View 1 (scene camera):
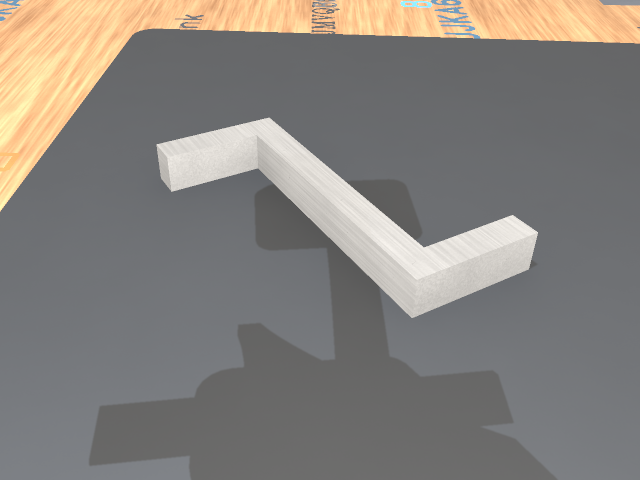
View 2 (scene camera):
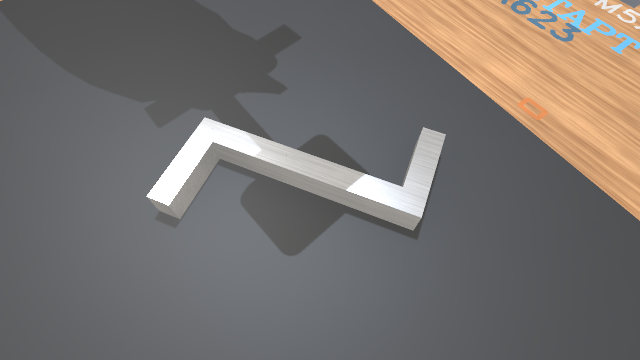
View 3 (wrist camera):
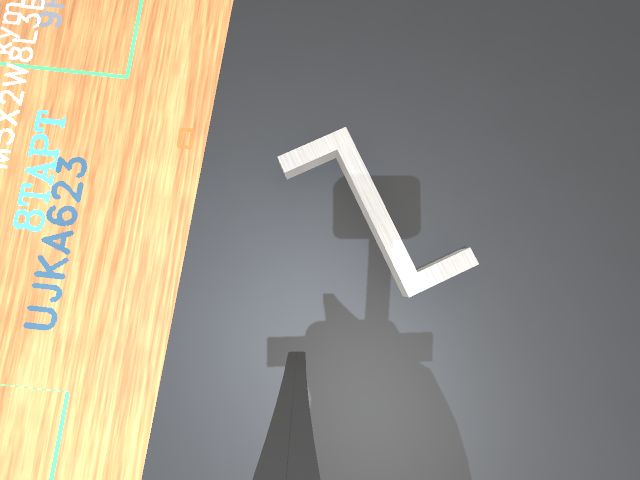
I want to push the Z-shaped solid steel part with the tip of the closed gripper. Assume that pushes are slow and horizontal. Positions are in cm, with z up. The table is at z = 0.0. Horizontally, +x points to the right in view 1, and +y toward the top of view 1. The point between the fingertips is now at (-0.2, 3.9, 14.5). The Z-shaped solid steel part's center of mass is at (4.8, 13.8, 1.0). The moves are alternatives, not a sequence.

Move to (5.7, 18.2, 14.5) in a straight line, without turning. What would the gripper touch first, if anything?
Nothing

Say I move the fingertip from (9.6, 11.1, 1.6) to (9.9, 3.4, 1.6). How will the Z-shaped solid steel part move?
It slides, and turns clockwise by about 20° (seen from above).

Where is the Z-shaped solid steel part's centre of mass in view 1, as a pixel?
(329, 202)

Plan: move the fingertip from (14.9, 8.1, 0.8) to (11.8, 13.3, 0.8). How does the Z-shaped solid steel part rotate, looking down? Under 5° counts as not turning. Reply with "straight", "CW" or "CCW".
CCW

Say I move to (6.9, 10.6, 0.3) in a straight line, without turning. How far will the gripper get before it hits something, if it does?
About 15.2 cm

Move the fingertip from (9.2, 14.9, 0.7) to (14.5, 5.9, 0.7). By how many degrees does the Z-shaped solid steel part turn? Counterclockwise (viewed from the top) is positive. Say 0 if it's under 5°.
-15
